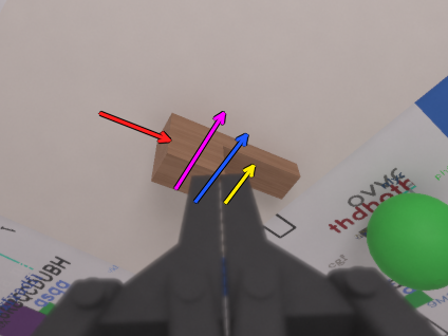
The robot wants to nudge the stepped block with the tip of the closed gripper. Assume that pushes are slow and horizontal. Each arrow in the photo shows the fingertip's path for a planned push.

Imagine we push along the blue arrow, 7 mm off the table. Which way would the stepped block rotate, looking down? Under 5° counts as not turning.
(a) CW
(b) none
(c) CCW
c
